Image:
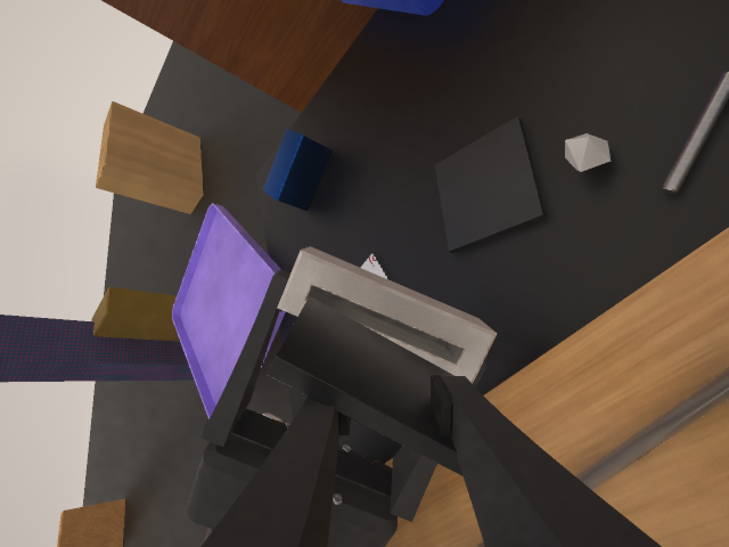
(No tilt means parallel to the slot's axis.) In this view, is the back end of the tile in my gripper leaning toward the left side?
No
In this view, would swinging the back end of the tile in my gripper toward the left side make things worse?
No
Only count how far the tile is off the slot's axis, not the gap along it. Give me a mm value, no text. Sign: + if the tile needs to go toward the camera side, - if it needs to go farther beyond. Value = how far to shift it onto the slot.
2.7
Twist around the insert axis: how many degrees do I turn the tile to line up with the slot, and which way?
7°, counterclockwise
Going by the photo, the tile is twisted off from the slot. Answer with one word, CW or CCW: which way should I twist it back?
CCW
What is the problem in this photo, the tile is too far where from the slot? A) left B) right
A
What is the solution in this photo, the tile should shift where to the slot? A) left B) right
B
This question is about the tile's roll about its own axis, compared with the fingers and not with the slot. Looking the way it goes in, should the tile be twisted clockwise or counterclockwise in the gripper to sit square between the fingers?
It should be twisted counterclockwise in the gripper.
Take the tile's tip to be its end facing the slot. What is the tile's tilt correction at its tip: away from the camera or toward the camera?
The tip needs 2° away from the camera.
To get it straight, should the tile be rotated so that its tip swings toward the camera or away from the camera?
Away from the camera
